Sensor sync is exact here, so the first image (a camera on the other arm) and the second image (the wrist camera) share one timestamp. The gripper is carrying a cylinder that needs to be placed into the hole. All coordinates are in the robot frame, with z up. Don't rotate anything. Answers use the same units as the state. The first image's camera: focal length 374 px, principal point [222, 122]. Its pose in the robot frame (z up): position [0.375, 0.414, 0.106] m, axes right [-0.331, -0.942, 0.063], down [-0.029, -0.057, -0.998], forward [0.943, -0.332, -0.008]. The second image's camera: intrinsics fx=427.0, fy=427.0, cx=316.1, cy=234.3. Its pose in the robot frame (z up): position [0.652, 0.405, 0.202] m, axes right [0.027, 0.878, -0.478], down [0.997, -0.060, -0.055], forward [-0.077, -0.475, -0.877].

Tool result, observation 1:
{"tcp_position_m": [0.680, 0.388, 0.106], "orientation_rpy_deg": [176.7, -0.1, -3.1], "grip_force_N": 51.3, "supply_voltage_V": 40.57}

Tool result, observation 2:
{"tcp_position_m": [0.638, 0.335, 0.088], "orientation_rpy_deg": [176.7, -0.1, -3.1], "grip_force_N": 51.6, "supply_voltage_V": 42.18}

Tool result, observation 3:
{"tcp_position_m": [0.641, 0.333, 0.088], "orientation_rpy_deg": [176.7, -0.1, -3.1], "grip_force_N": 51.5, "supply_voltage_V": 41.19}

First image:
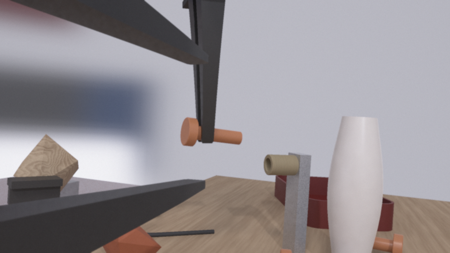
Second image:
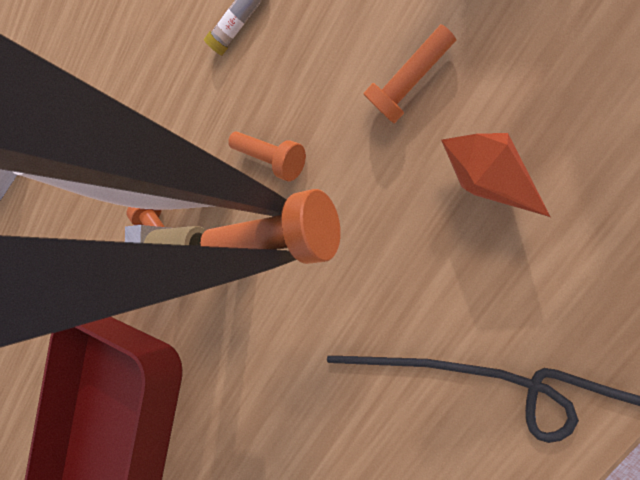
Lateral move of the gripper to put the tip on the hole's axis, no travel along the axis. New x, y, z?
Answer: [0.640, 0.333, 0.068]
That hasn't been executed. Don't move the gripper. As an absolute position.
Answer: [0.641, 0.333, 0.088]
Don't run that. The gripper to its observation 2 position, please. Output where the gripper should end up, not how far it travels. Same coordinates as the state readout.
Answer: [0.638, 0.335, 0.088]
